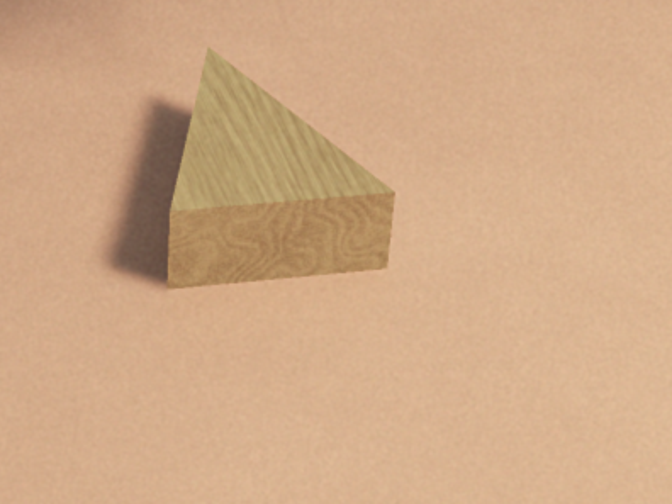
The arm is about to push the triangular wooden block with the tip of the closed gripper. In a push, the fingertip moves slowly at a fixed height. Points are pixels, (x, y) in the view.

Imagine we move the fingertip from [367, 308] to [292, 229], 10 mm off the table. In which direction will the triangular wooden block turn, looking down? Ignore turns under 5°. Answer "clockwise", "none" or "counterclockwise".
none
